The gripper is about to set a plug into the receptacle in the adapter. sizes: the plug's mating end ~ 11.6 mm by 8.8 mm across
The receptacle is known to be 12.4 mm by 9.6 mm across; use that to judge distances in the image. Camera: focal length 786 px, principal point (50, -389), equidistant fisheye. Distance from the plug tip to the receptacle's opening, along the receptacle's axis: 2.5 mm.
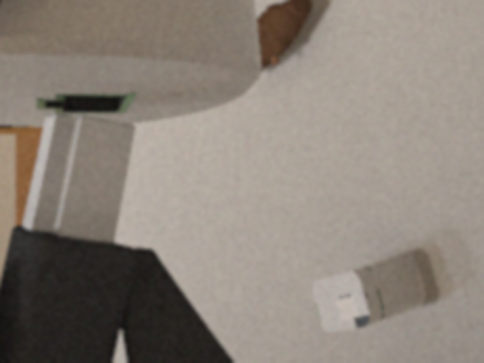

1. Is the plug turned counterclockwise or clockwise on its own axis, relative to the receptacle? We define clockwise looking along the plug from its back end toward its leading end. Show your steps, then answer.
Across its leading end, its midline runs from (59, 115) to (128, 128)
Matched to the receptacle, that would run from (58, 116) to (130, 127)
So it's rolled about 15° clockwise
Final answer: Clockwise

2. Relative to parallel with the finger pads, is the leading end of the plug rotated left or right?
Right

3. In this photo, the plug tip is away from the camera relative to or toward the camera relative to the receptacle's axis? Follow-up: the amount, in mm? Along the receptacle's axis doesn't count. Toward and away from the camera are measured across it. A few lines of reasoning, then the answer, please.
Leading end at (94, 122), receptacle at (92, 104)
Gap along the axis ≈ 2.5 mm
Pushed straight in, it lands at (94, 103)
Its miss has a component of 0.3 px toward the camera
Scale that way ≈ 1.34 px/mm
Offset = 0.3 / 1.34 = 0.2 mm
Final answer: Toward, 0.2 mm

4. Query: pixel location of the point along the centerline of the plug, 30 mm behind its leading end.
(46, 348)

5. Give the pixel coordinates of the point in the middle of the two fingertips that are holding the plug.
(50, 265)

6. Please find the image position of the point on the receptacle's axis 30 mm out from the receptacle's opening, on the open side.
(92, 334)

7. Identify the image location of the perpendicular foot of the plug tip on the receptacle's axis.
(92, 122)
